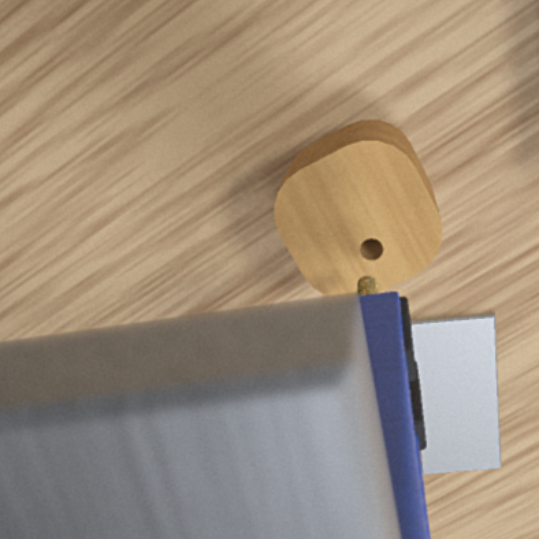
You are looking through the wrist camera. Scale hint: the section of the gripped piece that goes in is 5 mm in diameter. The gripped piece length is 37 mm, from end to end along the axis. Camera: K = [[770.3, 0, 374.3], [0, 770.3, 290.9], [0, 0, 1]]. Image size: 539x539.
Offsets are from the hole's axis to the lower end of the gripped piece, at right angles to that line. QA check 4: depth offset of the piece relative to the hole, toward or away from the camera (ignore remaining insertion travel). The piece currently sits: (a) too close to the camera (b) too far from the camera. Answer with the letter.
b

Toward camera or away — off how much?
3.8 mm away from the camera.

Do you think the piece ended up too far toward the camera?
No

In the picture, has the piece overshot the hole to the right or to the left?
It has overshot to the left.

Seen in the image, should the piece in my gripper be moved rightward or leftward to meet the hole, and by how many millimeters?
Rightward, 0.9 mm

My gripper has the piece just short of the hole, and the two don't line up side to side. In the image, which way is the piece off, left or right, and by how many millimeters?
Left, 0.9 mm
